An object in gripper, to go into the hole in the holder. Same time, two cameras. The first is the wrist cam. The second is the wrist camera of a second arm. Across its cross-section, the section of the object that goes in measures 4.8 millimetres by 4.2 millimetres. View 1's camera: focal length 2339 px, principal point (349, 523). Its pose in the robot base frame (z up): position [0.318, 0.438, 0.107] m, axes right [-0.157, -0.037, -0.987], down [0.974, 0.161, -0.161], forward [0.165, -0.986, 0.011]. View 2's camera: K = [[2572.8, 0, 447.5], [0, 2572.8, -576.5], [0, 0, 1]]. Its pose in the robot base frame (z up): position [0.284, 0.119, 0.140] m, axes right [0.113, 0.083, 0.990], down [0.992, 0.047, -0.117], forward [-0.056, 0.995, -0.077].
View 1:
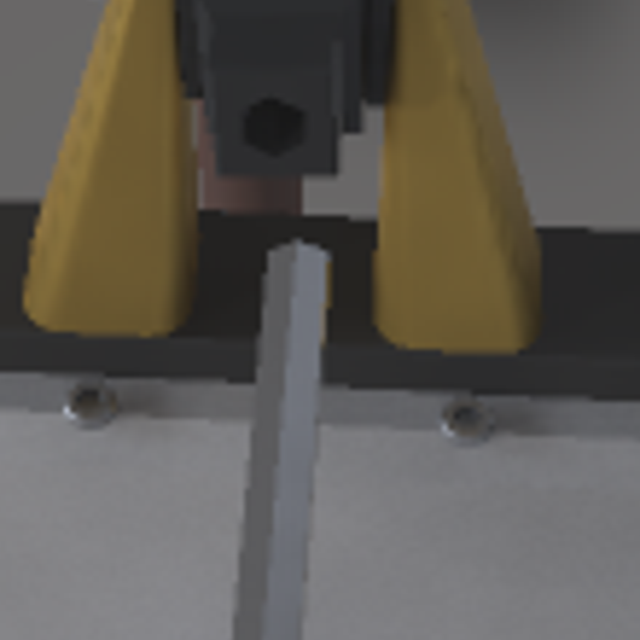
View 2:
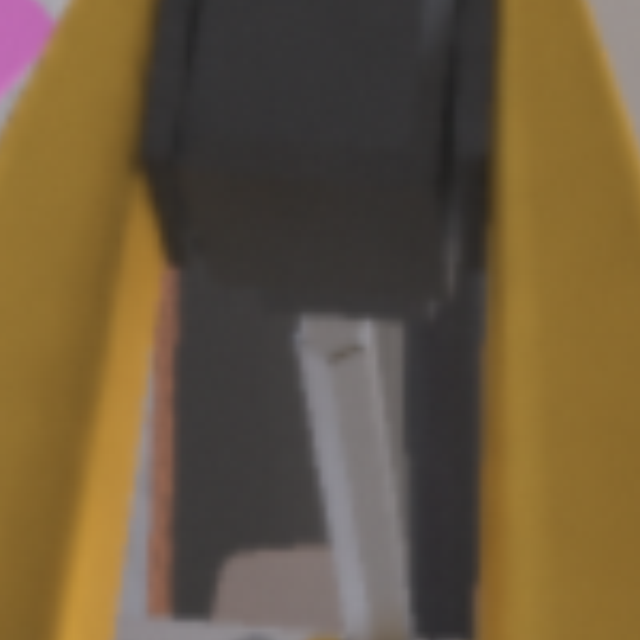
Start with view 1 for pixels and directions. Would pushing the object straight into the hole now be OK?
No. Tilt the object's rear end 10° towards the camera, pivoting on its tip. Shift the object 2.8 mm left and 0.7 mm away from the camera. Then slide it straight in.
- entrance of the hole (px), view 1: (273, 127)
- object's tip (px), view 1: (299, 260)
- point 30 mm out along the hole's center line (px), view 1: (242, 399)
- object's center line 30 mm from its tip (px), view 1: (268, 627)
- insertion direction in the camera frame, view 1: [0.04, -0.71, 0.70]
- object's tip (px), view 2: (333, 324)
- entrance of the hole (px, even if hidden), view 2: (359, 230)
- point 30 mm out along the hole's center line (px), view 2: (397, 410)
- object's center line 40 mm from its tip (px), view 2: (379, 627)
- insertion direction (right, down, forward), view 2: [-0.06, -0.63, -0.78]
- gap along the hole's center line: 15.9 mm
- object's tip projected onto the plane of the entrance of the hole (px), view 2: (308, 221)
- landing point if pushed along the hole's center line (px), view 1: (312, 124)
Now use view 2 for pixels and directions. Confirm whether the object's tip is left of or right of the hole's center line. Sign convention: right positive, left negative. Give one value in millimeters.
-2.6
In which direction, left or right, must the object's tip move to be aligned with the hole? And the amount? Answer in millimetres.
right, 2.6 mm
